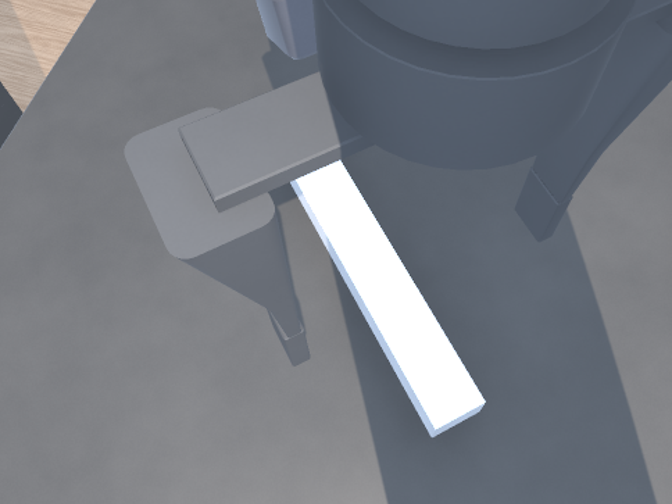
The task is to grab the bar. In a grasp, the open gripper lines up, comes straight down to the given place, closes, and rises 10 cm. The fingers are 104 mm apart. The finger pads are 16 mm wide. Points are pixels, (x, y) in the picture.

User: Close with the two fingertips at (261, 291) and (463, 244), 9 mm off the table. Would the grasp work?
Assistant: Yes.
